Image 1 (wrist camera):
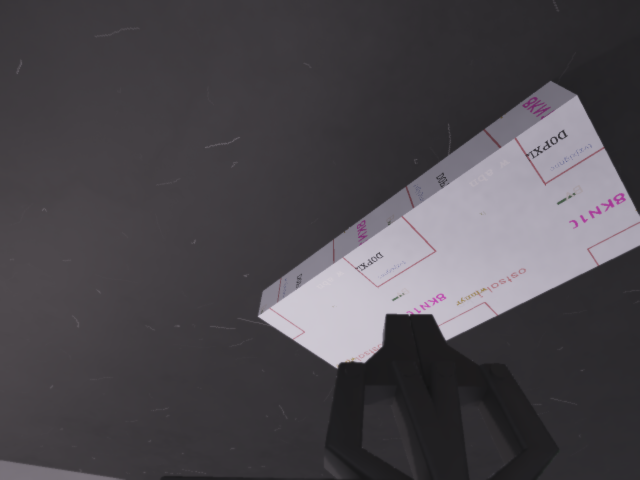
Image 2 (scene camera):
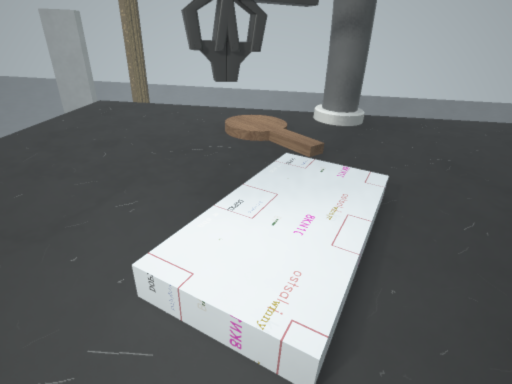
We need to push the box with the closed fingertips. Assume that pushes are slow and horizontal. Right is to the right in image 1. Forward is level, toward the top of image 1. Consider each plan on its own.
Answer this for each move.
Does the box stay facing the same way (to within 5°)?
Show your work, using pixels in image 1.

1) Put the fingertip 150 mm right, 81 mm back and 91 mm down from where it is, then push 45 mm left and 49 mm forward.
Center of mass: [431, 268]
Path: [593, 299] to [551, 240]
Looking along the push, its line passes 64 mm right of the center of mass.
Pushing on the right turns it counterclockwise.
Answer: No.

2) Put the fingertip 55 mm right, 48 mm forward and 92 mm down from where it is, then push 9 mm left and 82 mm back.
Center of mass: [431, 268]
Path: [506, 98] to [449, 240]
Looking along the push, its line passes 4 mm left of the center of mass.
The fingertip meets that side 50° from head-on, so it slides along it, and the force ends up left of the center of mass.
That turns it clockwise.
Answer: No.

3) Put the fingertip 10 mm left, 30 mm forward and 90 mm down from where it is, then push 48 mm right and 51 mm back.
Center of mass: [431, 268]
Path: [362, 138] to [440, 225]
Looking along the push, its line passes 23 mm left of the center of mass.
Pushing on the left turns it clockwise.
Answer: No.

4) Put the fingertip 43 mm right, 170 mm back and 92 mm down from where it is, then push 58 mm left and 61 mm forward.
Center of mass: [431, 268]
Path: [410, 374] to [342, 323]
Looking along the push, its line passes 76 mm left of the center of mass.
Pushing on the left turns it clockwise.
Answer: No.

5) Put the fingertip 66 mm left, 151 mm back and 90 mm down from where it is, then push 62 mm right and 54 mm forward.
Center of mass: [431, 268]
Path: [275, 361] to [359, 315]
Looking along the push, its line passes 3 mm right of the center of mass.
That leaves almost no lever to turn it.
Answer: Yes.
